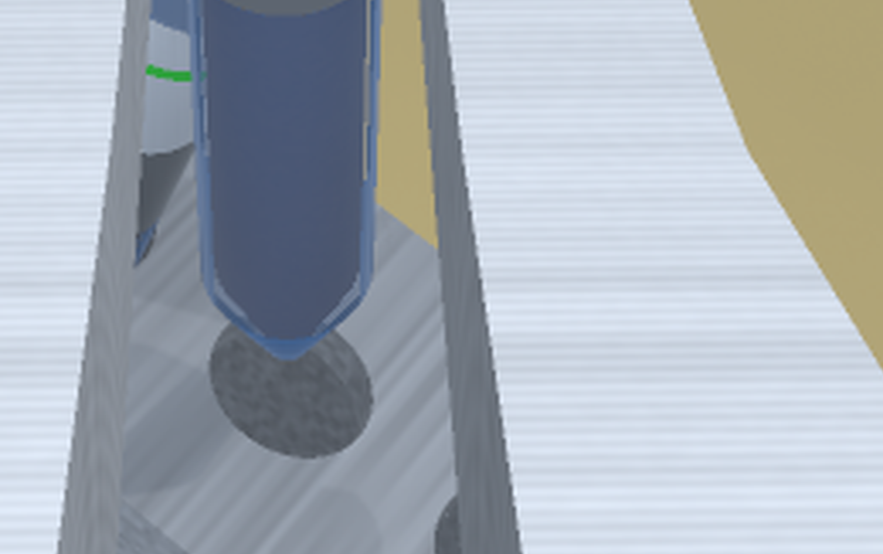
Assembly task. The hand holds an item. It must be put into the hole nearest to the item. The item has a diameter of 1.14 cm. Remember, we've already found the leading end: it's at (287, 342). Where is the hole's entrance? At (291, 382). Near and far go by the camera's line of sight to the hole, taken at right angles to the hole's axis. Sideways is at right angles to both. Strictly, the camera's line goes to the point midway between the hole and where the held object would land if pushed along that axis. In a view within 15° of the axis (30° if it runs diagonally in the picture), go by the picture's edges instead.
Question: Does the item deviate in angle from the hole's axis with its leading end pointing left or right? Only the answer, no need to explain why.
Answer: right

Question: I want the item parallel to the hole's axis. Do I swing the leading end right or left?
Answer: left

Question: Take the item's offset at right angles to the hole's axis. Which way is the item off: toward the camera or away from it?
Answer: Toward the camera, 2.5 mm.

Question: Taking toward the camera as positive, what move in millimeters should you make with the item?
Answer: -2.5 mm

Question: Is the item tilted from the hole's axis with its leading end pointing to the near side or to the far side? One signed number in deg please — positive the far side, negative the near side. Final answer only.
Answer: 13
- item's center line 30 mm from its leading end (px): (285, 91)
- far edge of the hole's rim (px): (324, 323)
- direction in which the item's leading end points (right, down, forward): [0.00, 0.67, 0.74]
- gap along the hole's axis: 6.7 mm
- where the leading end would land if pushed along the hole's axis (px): (257, 395)
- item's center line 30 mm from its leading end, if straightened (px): (439, 71)
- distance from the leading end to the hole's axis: 3.0 mm
